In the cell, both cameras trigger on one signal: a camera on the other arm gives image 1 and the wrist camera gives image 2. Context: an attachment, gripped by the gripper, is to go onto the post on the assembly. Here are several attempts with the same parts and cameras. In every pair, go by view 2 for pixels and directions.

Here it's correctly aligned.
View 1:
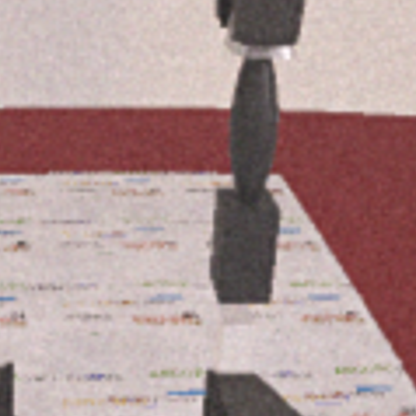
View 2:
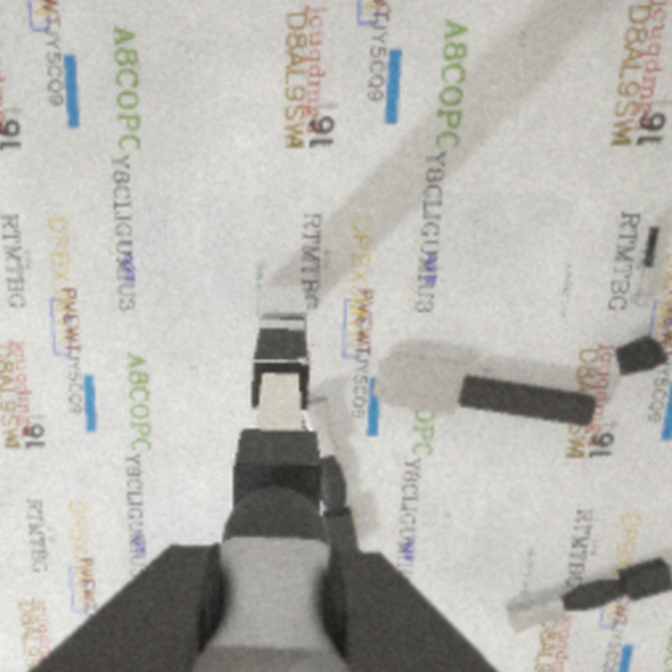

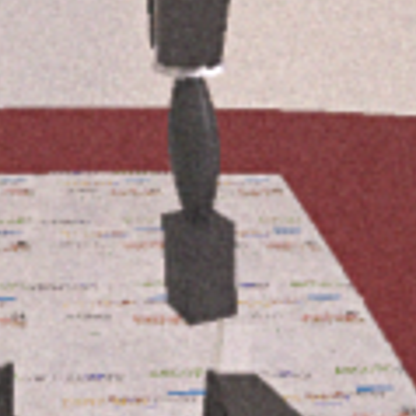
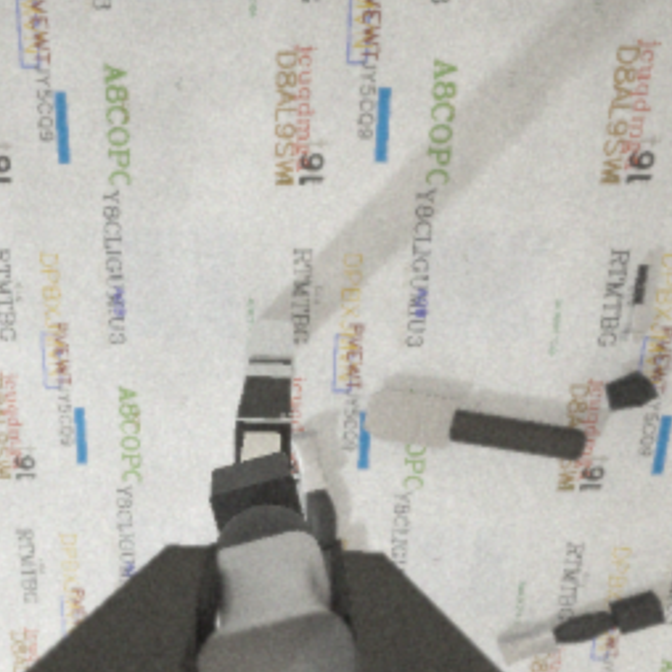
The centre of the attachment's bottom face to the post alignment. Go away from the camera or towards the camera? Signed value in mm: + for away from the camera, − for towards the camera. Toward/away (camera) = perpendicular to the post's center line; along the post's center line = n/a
+9.2
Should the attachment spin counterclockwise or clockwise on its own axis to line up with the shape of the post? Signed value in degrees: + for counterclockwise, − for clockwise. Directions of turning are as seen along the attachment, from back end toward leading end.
-16
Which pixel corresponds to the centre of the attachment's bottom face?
[255, 489]
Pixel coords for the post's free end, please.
[254, 528]
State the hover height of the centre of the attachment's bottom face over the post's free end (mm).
1.5
